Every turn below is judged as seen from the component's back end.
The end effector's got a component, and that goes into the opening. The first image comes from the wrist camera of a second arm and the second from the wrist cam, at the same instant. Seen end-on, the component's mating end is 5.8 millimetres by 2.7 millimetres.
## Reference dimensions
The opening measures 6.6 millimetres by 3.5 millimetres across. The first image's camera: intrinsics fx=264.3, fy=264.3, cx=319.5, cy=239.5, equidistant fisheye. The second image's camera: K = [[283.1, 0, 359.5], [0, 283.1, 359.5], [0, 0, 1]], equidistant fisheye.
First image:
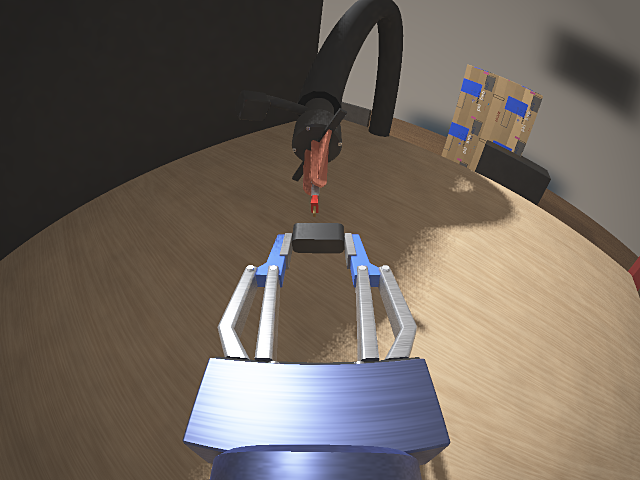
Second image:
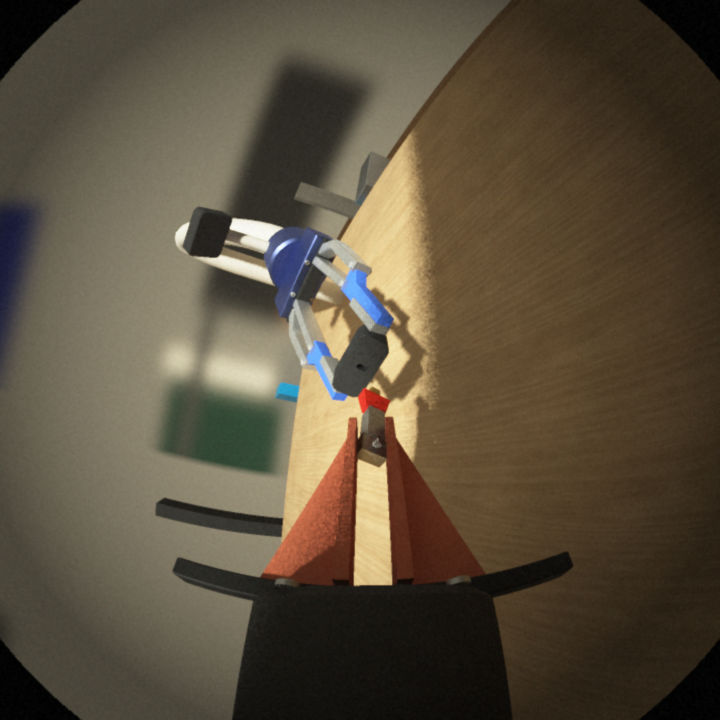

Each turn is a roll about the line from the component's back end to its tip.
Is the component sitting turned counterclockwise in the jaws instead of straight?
No
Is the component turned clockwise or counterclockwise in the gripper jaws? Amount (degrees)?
31° clockwise
